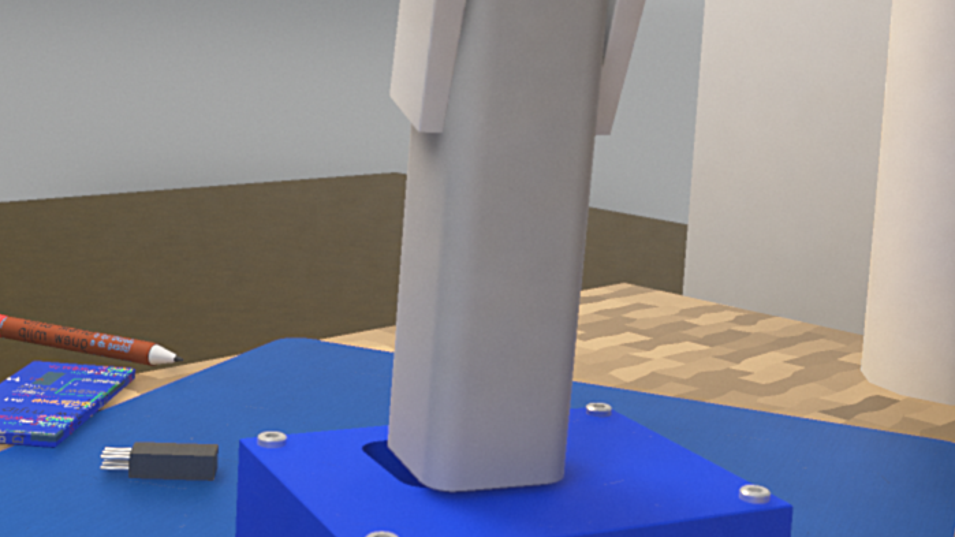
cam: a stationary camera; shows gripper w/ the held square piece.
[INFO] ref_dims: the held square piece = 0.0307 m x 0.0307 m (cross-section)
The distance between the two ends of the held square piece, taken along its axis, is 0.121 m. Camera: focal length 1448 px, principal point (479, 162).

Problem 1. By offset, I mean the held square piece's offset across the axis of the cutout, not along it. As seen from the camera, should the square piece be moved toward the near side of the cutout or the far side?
far

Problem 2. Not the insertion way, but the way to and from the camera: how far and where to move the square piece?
6.3 mm farther from the camera

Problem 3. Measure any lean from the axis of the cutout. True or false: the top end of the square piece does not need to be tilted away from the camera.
False

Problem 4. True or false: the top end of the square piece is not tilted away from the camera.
True

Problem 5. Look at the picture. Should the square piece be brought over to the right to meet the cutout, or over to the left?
left

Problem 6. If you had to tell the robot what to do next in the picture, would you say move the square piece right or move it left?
I'd say move it left.

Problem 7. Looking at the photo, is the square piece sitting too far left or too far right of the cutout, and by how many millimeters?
Too far right, 5.4 mm

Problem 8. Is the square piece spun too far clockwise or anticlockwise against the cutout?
clockwise

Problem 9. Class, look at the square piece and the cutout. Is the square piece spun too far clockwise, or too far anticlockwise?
clockwise
